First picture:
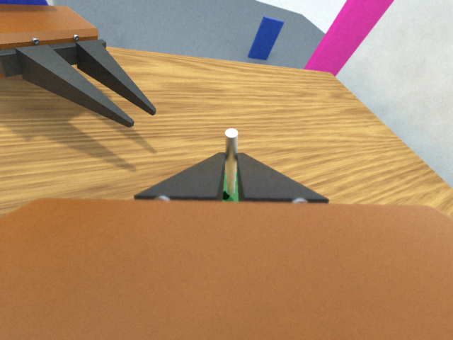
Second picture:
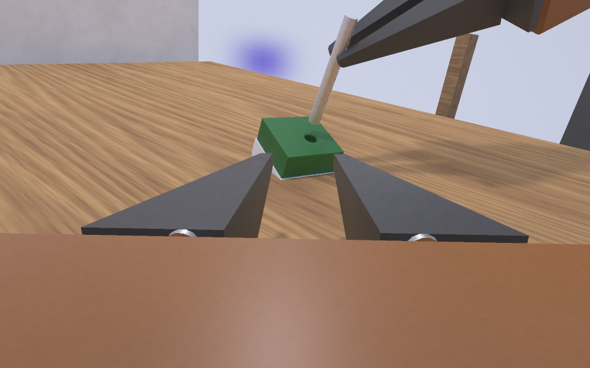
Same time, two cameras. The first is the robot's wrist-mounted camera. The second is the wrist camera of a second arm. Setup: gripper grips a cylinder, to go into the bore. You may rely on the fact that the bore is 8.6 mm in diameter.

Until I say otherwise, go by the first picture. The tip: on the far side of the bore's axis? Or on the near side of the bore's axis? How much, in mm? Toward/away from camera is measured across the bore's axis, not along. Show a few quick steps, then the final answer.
The first picture: tip at (230, 191), bore at (224, 195)
The second picture: tip at (314, 121), bore at (311, 137)
Let g be the gap along the axis, d the offset away from the first picture's camera, and s the offset to the right in the first picture
s ≈ 5.2 mm
In the first picture it looks 3.1 mm out along the axis: 0.5 g + 0.87 d - 0.02 s = 3.1
In the second picture it looks 10.7 mm out along the axis: 0.85 g - 0.32 d + 0.42 s = 10.7
Solving: g = 9.4 mm, d = -1.7 mm
Answer: 1.7 mm to the near side

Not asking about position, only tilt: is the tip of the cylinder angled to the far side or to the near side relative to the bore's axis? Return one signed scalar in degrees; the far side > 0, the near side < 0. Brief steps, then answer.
Tip at (230, 191)
50 mm back along its center line: (231, 152)
If it were straight, that would be at (231, 152)
The difference has a component of 0.0 px to the far side
At about 1.12 px/mm, that's 0.0 / 1.12 = 0.0 mm
Its rear end leans asin(0.0 / 50) = 0° that way
Answer: 0

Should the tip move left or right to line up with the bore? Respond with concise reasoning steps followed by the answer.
Tip at (230, 191), bore at (224, 195)
Gap along the axis ≈ 9.4 mm
Pushed straight in, it lands at (230, 196)
Its miss has a component of 5.8 px right
Scale that way ≈ 1.11 px/mm
Offset = 5.8 / 1.11 = 5.2 mm
Answer: Left
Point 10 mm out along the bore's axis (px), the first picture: (224, 189)
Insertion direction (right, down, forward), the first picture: [0.01, 0.60, 0.80]
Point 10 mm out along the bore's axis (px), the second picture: (315, 125)
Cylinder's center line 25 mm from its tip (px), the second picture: (326, 87)
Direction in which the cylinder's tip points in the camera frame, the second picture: [-0.26, 0.72, 0.64]
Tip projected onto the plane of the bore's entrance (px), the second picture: (309, 133)
